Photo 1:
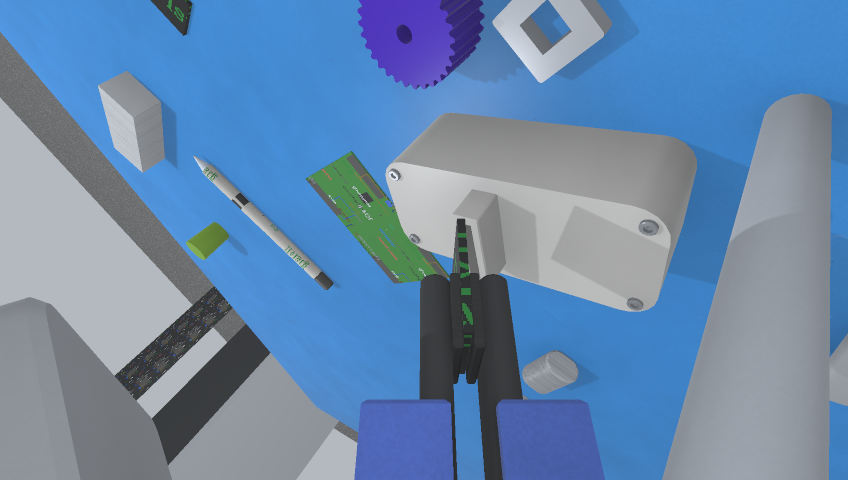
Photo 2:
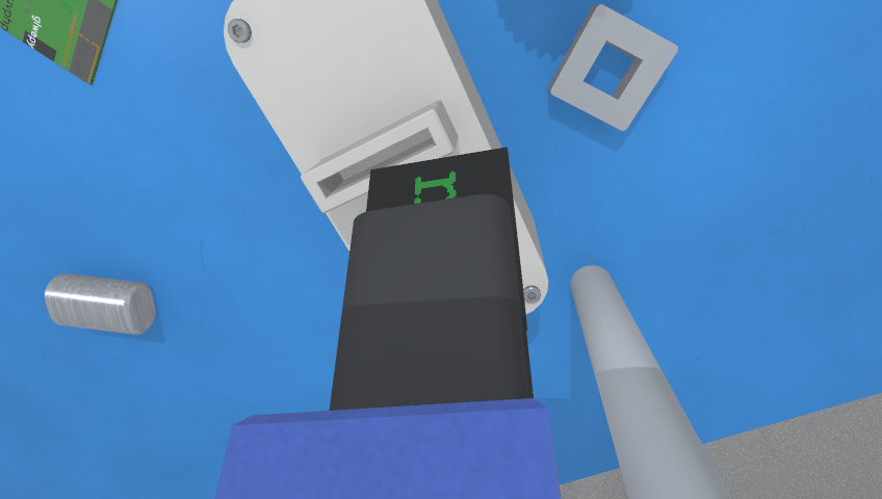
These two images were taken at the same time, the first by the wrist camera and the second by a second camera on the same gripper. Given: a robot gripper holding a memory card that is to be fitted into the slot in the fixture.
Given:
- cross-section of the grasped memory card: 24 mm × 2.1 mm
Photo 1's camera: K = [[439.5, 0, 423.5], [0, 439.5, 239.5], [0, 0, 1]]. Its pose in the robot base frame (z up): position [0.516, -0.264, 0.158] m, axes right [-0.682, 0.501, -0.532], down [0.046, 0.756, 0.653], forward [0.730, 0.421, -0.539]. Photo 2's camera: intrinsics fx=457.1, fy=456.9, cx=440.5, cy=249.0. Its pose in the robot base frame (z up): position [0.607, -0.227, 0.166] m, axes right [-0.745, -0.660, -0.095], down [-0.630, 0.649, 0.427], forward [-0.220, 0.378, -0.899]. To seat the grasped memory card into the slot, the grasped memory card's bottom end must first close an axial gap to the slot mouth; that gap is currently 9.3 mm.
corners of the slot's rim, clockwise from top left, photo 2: (316, 183), (427, 128), (435, 145), (326, 198)
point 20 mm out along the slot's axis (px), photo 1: (438, 301)
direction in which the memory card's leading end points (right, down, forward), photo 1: [0.00, -0.79, 0.61]

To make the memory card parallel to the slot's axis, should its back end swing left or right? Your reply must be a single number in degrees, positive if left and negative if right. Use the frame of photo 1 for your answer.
31

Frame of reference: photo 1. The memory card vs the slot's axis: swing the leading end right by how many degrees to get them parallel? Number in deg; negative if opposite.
31
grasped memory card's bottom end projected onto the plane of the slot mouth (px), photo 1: (473, 224)
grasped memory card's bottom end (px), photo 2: (438, 161)
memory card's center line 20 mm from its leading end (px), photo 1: (461, 309)
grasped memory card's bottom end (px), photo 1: (458, 245)
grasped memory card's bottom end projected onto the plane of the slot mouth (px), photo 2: (443, 149)
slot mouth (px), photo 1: (471, 254)
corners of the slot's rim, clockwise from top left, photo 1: (459, 223), (470, 226), (481, 283), (471, 279)

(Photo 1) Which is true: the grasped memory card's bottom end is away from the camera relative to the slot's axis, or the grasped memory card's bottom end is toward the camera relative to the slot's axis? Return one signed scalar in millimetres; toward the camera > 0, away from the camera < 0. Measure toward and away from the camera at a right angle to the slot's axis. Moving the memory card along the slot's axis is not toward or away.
13

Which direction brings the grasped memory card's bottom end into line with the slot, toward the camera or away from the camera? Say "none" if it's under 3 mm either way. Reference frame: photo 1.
away
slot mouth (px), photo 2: (374, 165)

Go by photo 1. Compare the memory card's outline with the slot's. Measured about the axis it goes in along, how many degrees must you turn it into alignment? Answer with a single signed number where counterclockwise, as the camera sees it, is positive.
+15 degrees
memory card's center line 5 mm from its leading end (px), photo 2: (438, 183)
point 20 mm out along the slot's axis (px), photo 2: (345, 198)

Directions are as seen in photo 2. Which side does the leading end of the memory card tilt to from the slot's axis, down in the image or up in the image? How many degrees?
32° up

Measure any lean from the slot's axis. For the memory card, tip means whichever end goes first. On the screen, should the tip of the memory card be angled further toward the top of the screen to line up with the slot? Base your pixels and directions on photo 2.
No
